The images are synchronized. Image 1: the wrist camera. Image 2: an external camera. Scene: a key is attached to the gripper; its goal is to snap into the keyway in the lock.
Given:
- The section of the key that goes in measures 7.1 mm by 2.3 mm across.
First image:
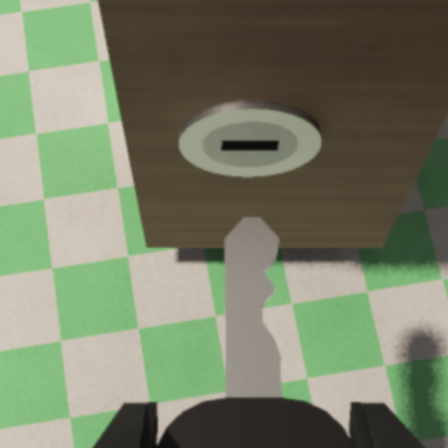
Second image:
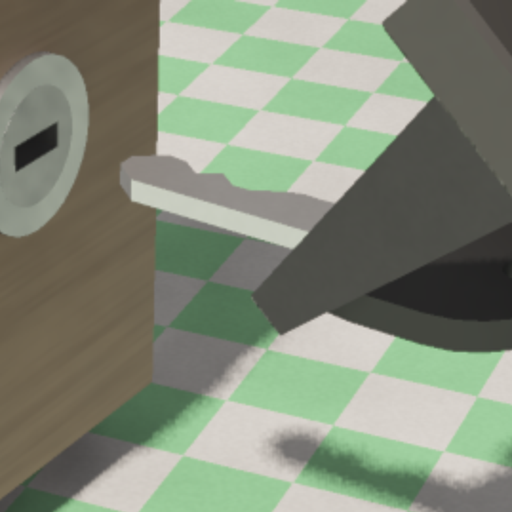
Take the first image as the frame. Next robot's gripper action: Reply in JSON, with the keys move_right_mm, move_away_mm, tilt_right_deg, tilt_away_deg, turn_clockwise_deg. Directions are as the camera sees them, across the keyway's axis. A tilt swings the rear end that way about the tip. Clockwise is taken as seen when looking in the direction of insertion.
{"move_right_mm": -0.1, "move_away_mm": 0.3, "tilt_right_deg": 0, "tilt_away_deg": 0, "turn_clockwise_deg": 0}
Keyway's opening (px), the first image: (250, 145)
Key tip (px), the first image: (251, 220)
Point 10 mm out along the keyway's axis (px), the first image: (250, 212)
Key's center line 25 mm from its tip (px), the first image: (254, 407)
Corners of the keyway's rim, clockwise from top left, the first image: (221, 140), (279, 140), (277, 150), (221, 150)
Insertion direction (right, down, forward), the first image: [0.00, -0.95, 0.31]
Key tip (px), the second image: (126, 170)
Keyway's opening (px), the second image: (36, 146)
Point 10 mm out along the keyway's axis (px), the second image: (115, 169)
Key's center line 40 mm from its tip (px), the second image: (481, 274)
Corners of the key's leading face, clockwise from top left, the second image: (120, 163), (132, 156), (131, 176), (120, 183)
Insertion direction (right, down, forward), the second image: [-0.82, -0.32, 0.48]
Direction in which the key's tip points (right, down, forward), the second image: [-0.82, -0.32, 0.48]
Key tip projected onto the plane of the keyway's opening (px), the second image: (36, 143)
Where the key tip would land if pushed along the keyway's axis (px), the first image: (250, 144)
